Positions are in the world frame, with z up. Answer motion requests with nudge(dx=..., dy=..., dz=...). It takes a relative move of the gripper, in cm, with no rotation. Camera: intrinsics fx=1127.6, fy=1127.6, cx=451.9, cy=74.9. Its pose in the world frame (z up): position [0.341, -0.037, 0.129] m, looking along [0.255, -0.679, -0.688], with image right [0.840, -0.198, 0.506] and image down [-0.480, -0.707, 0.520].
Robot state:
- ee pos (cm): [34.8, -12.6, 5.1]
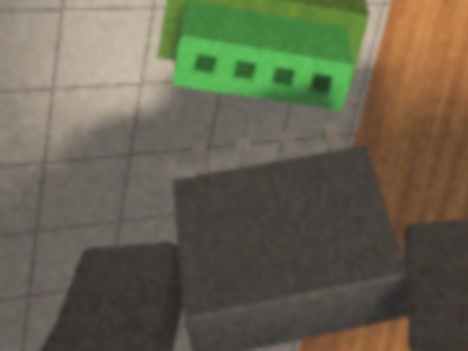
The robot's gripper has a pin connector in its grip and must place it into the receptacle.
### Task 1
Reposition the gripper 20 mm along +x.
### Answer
nudge(dx=2.0, dy=0.0, dz=0.0)
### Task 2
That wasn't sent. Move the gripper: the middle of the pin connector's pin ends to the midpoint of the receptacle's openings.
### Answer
nudge(dx=0.5, dy=-0.5, dz=-1.6)
